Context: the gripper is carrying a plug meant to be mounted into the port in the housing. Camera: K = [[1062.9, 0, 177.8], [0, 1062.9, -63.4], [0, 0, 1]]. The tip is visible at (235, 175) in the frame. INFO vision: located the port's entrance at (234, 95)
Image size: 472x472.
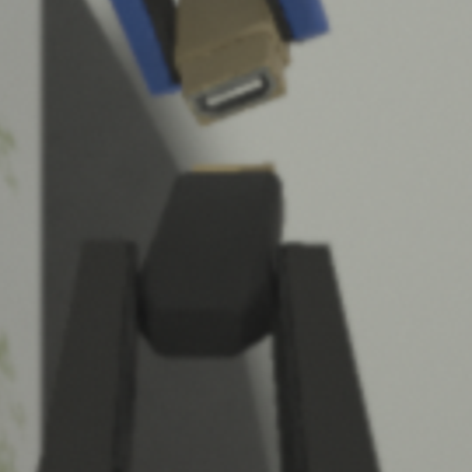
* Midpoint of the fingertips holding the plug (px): (205, 287)
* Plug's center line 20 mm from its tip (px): (221, 229)
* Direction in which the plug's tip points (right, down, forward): [0.16, -0.19, 0.97]
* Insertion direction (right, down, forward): [0.02, -0.48, 0.88]
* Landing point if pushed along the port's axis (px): (232, 87)
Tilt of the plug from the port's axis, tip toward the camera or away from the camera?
Away
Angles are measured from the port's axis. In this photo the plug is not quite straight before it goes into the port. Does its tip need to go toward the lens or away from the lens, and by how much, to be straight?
Toward the lens, 18°
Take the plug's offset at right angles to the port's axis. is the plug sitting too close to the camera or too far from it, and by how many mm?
too close to the camera, 2.0 mm
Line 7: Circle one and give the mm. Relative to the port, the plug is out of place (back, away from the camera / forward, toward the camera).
Forward, toward the camera, 2.0 mm
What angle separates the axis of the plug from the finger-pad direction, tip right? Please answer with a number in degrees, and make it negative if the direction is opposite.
8
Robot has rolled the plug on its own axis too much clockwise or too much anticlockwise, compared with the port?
clockwise
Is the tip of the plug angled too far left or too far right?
Too far right
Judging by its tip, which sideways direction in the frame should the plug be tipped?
Left
